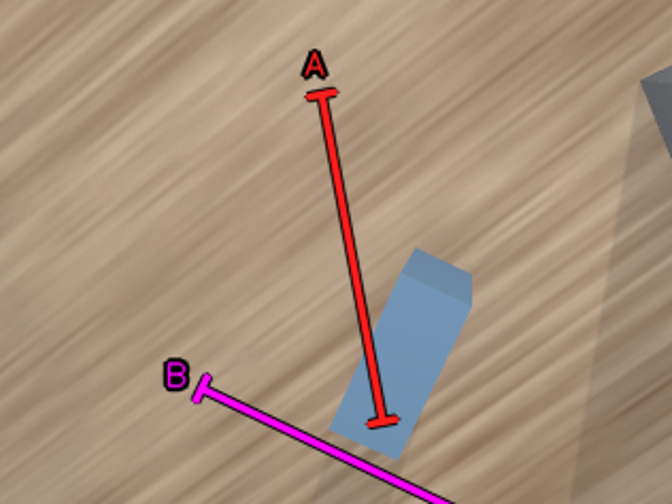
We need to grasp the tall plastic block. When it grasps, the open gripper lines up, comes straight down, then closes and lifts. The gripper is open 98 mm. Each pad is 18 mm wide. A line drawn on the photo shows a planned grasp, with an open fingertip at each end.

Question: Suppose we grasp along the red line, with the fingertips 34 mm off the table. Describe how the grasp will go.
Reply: A finger hits the tall plastic block on the way in.
